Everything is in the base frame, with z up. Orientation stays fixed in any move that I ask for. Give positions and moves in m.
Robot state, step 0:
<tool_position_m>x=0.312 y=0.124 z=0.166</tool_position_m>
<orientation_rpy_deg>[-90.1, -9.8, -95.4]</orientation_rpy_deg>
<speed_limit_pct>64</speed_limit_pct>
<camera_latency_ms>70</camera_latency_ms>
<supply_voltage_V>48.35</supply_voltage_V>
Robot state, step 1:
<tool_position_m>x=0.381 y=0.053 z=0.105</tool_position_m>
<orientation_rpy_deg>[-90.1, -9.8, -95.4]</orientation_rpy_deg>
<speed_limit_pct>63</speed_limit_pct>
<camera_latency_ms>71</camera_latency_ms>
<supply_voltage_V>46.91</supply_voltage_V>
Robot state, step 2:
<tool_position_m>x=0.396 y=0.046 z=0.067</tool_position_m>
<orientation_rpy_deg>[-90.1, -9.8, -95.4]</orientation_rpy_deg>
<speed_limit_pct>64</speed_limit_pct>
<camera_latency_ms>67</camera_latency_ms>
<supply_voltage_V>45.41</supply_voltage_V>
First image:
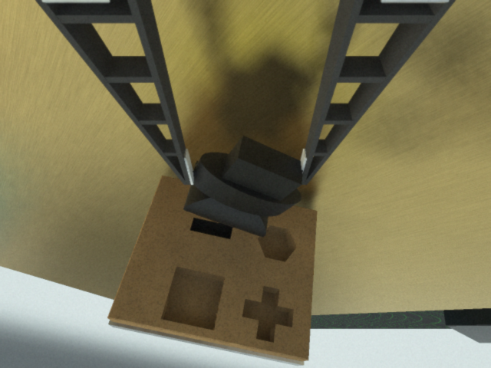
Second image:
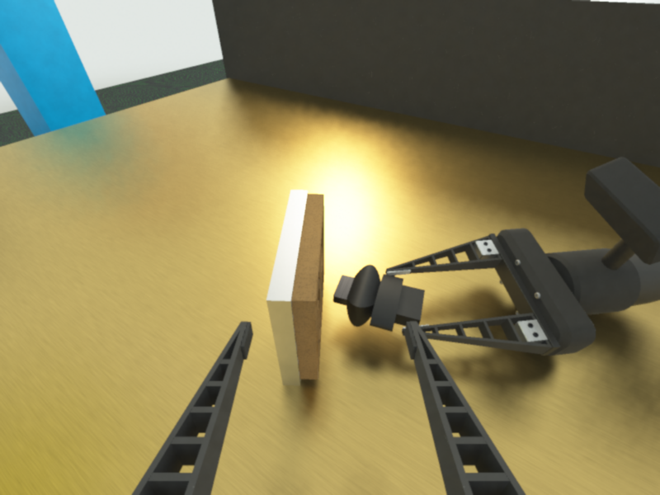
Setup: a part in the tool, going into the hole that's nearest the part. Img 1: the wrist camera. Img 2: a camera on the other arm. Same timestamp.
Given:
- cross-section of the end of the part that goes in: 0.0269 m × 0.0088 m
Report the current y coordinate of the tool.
0.046 m

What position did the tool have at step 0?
x=0.312 y=0.124 z=0.166

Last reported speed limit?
64%
